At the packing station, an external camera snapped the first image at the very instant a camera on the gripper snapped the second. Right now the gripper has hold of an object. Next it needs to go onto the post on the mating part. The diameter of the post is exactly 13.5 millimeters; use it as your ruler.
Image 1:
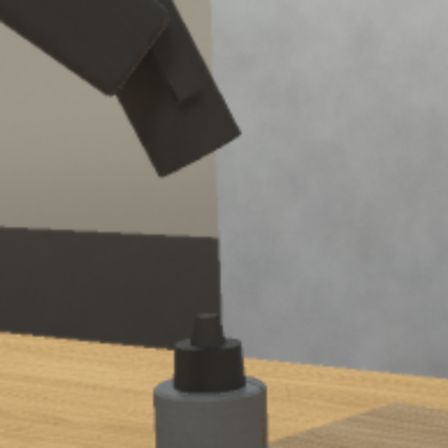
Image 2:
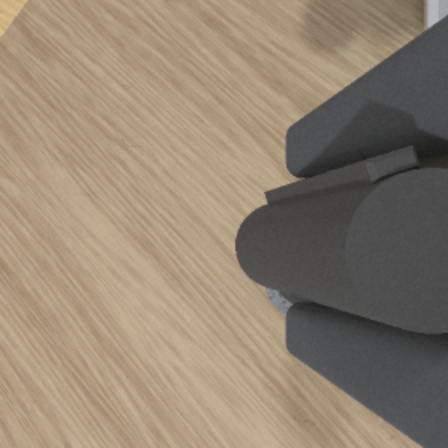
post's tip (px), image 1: (206, 315)
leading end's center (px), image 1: (200, 156)
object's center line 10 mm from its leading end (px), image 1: (173, 104)
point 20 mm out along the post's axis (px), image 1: (202, 205)
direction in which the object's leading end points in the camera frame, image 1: [0.47, 0.87, 0.16]
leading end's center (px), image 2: (279, 245)
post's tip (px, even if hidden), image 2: (300, 280)
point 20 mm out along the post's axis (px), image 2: (286, 281)
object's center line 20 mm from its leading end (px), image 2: (320, 247)
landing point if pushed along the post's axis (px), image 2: (301, 251)
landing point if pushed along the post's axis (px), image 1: (207, 322)
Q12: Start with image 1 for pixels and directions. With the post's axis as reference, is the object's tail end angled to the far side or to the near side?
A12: far side
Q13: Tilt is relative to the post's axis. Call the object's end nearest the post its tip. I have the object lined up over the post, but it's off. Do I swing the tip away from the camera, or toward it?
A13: Away from the camera.
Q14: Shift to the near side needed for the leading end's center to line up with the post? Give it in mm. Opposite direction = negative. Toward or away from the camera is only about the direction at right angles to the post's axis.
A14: -6.6
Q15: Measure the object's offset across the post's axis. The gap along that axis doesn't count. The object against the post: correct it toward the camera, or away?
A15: away
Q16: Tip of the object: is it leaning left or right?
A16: Right.
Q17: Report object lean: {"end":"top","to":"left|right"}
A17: {"end":"top","to":"left"}
